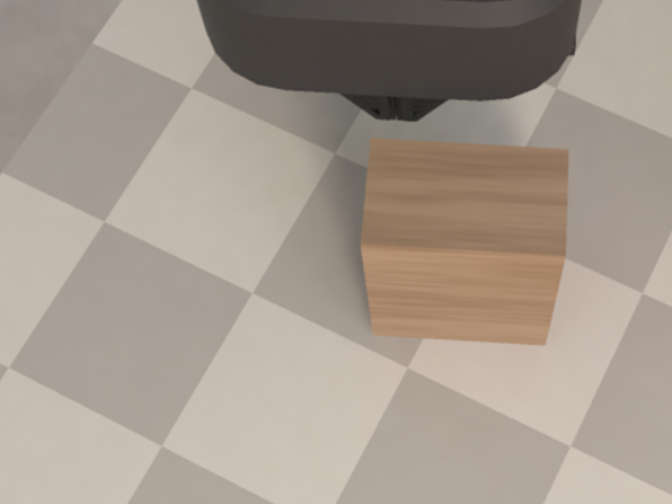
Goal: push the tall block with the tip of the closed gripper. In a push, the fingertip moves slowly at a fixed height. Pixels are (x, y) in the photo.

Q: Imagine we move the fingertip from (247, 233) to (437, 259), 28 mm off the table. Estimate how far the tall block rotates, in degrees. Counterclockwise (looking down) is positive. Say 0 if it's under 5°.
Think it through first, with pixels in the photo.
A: In the photo, it goes mostly right.
The center of mass is at (463, 248). Projected to the push's height, it's at (463, 263).
The push's line passes through the center of mass.
Pushing right, through the center of mass, slides it with almost no turn.
Answer: 0
